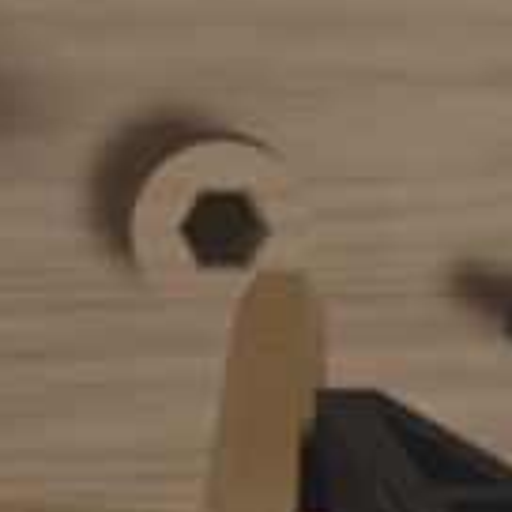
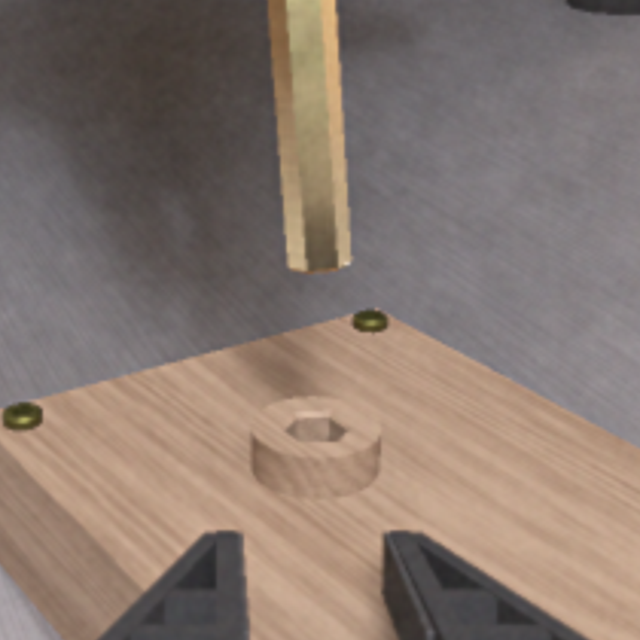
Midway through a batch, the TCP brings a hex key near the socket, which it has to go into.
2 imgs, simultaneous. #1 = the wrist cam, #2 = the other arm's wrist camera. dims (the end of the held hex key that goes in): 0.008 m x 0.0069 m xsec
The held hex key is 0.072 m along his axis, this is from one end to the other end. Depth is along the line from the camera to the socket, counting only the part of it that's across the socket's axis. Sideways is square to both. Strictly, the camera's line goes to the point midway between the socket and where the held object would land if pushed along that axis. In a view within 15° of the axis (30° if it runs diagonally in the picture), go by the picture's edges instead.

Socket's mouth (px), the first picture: [221, 229]
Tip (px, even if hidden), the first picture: [281, 307]
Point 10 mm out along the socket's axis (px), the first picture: [235, 253]
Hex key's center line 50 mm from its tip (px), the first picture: [266, 488]
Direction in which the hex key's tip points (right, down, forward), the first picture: [0.18, -0.18, 0.97]
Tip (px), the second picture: [320, 267]
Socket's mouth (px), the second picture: [316, 426]
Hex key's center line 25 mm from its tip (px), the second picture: [305, 63]
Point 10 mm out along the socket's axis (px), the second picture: [317, 359]
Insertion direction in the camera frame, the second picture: [0.01, 0.89, 0.45]
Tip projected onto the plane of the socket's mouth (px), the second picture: [315, 435]
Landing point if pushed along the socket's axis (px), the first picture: [243, 245]
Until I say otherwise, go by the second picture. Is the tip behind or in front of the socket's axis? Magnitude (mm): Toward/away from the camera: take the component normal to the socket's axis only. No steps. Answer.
In front, 2.7 mm
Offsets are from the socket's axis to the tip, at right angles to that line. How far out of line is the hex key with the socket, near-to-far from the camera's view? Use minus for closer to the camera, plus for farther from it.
-2.7 mm
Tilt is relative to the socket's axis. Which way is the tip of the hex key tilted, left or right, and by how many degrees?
Right, 5 degrees
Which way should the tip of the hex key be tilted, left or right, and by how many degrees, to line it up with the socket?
Left, 5 degrees
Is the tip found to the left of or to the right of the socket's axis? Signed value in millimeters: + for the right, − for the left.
0.0
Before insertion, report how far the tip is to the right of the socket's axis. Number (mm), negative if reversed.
0.0
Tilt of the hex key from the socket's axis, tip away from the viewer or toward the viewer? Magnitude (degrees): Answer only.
Toward, 9°
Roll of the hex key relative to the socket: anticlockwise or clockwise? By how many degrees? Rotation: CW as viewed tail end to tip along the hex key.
0°
